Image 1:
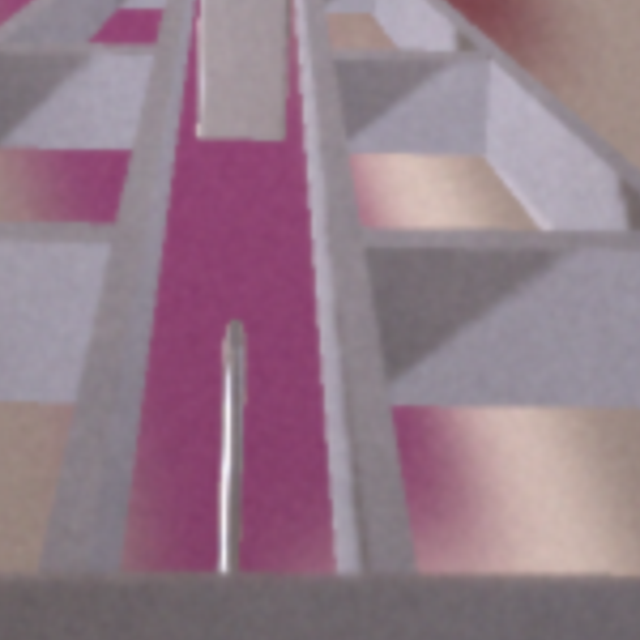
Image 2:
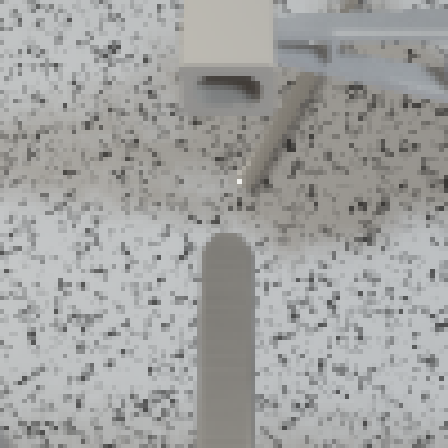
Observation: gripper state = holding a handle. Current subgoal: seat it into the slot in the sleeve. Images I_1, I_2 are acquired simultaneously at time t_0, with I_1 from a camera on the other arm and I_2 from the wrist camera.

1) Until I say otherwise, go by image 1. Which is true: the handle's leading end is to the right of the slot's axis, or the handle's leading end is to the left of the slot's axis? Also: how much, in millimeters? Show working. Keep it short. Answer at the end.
Leading end at [235, 333], slot at [242, 101]
Gap along the axis ≈ 39.9 mm
Pushed straight in, it lands at [242, 101]
Its miss has a component of 0.0 px to the left
Scale that way ≈ 6.64 px/mm
Offset = 0.0 / 6.64 = 0.0 mm
Answer: 0.0 mm
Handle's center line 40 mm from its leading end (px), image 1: [229, 545]
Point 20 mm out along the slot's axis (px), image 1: [238, 220]
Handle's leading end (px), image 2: [227, 237]
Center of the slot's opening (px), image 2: [228, 91]
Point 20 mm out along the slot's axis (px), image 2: [227, 160]
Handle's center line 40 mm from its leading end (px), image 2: [225, 422]
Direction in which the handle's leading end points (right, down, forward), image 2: [-0.01, -0.81, 0.58]
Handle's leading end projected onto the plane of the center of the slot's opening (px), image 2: [228, 91]
